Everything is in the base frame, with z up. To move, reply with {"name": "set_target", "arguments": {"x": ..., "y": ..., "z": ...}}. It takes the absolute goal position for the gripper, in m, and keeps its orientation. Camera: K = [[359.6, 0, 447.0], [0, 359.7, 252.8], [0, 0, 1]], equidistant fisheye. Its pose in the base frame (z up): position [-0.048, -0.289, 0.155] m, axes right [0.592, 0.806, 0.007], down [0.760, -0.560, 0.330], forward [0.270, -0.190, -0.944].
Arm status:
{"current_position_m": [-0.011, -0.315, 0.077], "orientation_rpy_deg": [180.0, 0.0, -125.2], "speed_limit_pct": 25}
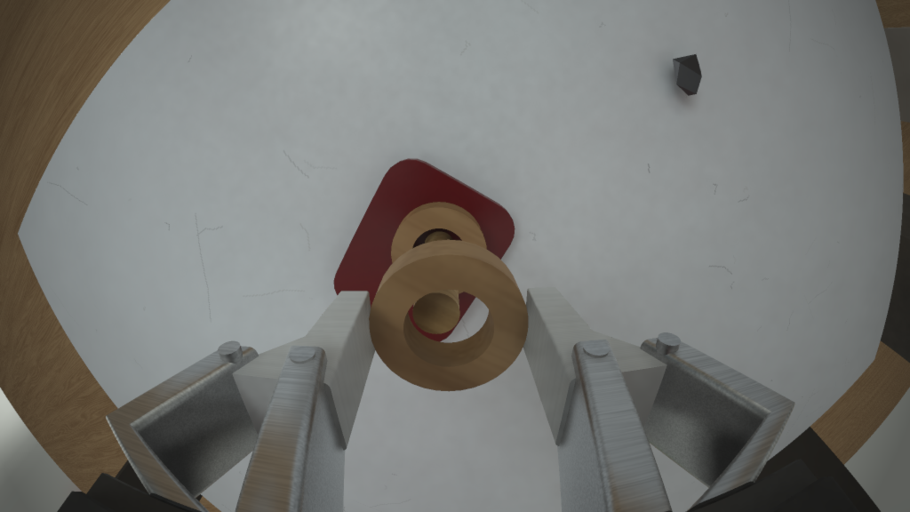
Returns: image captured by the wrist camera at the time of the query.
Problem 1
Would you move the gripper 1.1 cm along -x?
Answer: {"name": "set_target", "arguments": {"x": -0.022, "y": -0.315, "z": 0.077}}
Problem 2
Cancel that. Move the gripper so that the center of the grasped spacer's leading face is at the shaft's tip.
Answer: {"name": "set_target", "arguments": {"x": -0.011, "y": -0.319, "z": 0.075}}
